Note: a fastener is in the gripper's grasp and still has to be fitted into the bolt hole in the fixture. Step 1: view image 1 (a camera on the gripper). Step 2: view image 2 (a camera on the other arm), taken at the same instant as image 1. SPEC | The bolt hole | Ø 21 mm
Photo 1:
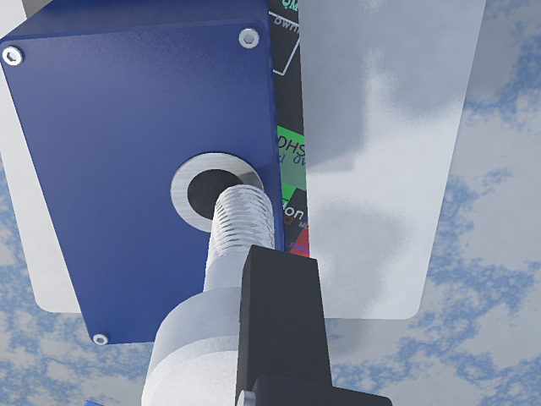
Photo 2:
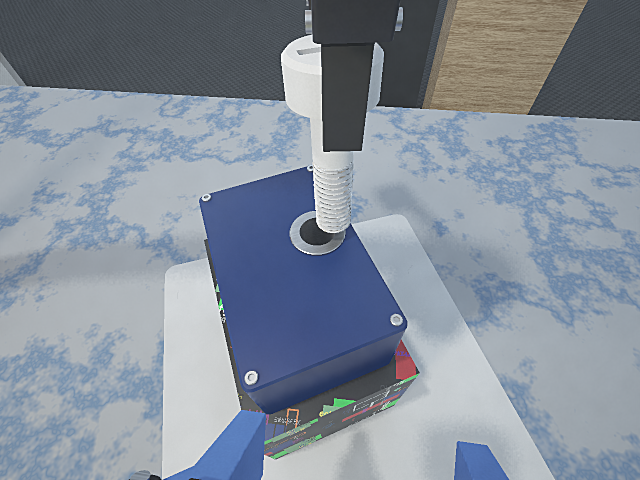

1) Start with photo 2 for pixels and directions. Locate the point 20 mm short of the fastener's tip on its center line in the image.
x=333, y=194

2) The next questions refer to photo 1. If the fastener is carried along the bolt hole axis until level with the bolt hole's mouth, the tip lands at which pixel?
x=244, y=198

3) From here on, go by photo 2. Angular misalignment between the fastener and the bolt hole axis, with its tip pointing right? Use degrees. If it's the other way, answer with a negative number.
0

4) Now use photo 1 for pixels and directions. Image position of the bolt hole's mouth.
x=217, y=195

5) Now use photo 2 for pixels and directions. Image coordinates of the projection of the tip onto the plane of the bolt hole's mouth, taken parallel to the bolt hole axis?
x=333, y=228

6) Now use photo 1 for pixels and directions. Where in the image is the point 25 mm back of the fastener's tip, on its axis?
x=242, y=248

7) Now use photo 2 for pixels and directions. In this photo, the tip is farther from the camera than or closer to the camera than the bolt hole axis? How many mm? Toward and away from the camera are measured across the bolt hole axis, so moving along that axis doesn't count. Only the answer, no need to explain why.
1 mm farther

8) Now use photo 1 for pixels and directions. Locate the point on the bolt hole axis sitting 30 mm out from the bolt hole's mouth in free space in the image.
x=209, y=246

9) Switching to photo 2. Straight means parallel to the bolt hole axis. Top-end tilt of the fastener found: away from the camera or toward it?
The top end is tilted 5° away from the camera.

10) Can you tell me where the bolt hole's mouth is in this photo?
x=317, y=231

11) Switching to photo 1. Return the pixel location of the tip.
x=243, y=209

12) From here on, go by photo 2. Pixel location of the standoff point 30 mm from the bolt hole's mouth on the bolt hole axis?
x=315, y=194

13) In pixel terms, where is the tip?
x=333, y=221

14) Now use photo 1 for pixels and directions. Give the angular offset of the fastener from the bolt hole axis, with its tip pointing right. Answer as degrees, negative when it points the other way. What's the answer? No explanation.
0
